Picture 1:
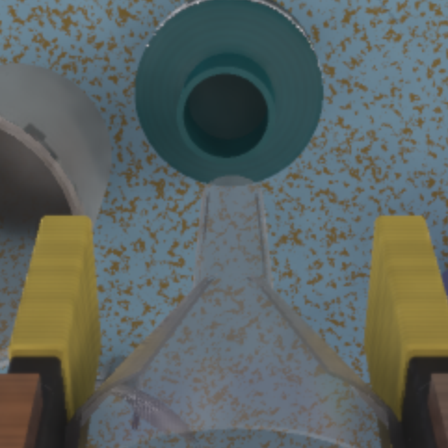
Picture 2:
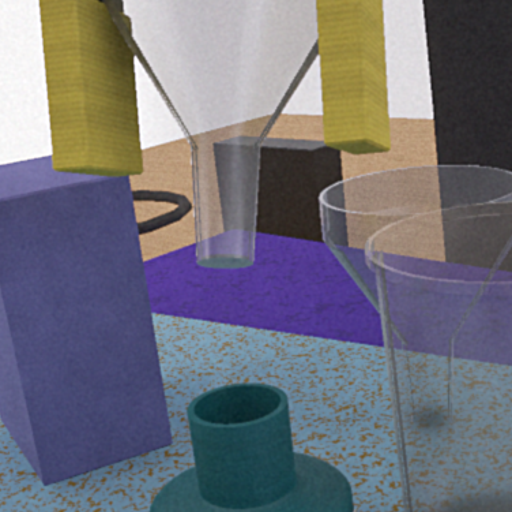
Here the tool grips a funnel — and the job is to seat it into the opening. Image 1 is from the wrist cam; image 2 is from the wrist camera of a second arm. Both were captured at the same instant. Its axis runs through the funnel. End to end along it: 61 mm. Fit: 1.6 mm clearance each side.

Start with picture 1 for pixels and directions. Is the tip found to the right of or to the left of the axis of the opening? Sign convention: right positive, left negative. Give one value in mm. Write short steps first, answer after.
Tip at (232,197), opening at (225,116)
Gap along the axis ≈ 24.6 mm
Pushed straight in, it lands at (235,161)
Its miss has a component of 9.4 px right
Scale that way ≈ 5.19 px/mm
Offset = 9.4 / 5.19 = 1.8 mm
Answer: 1.8
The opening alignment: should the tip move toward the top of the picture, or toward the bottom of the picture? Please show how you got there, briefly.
Tip at (232,197), opening at (225,116)
Gap along the axis ≈ 24.6 mm
Pushed straight in, it lands at (235,161)
Its miss has a component of 45.4 px toward the bottom of the picture
Scale that way ≈ 5.08 px/mm
Offset = 45.4 / 5.08 = 8.9 mm
Answer: up
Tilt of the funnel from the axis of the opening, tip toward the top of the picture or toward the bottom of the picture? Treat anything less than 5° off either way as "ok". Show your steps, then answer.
Tip at (232,197)
30 mm back along its center line: (233,336)
If it were straight, that would be at (227,255)
The difference has a component of 90.1 px toward the bottom of the picture
At about 6.21 px/mm, that's 90.1 / 6.21 = 14.5 mm
Its tail end leans asin(14.5 / 30) = 29° that way, so its tip points toward the top of the picture
Answer: up
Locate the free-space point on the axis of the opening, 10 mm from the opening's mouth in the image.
(224,127)
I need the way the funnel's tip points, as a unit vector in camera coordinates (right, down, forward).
[0.00, -0.74, 0.67]
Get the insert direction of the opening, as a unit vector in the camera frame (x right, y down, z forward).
[0.03, -0.33, 0.94]
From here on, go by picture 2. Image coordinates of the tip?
(225,263)
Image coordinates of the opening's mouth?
(237,404)
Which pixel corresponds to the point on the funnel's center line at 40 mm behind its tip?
(225,56)
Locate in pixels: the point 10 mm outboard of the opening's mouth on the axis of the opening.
(230,354)
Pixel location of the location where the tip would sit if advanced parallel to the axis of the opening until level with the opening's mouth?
(240,383)
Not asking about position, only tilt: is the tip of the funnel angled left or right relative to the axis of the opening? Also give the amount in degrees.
left, 8°
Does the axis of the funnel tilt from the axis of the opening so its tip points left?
yes
